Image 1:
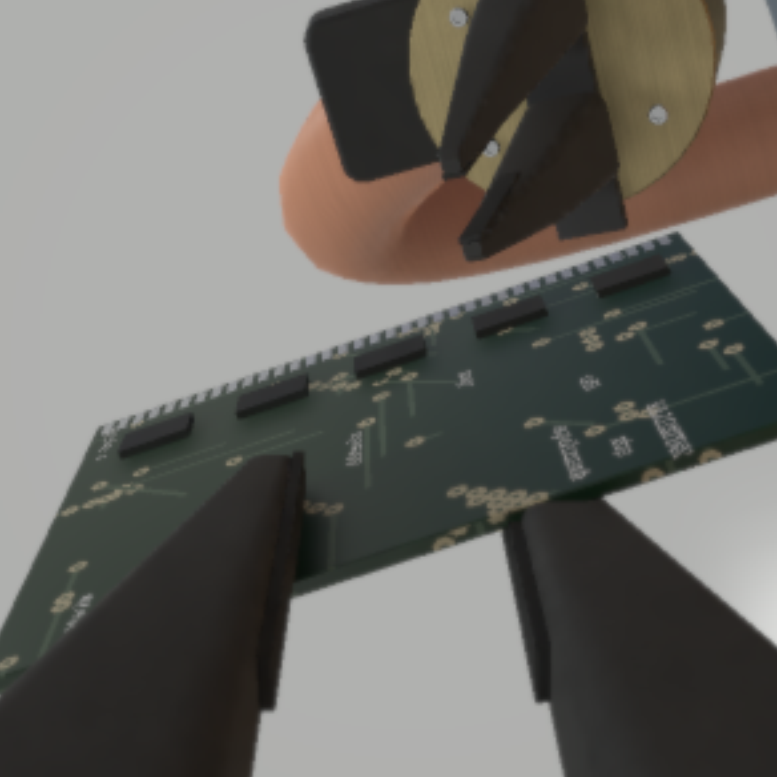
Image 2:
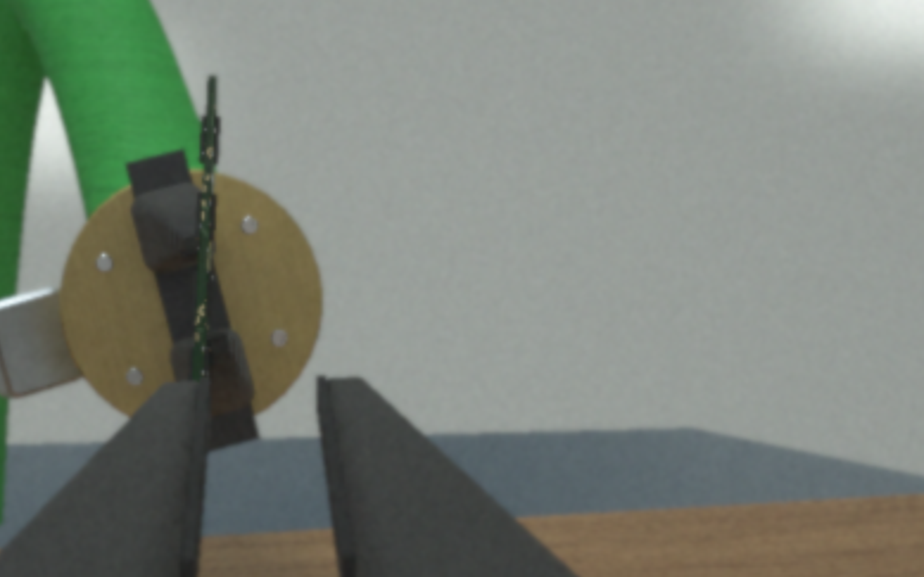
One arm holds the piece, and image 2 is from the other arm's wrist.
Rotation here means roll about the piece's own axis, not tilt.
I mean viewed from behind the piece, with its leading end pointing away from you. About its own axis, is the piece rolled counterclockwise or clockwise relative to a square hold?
Counterclockwise

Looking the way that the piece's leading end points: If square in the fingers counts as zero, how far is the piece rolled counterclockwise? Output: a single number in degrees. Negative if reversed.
17.6
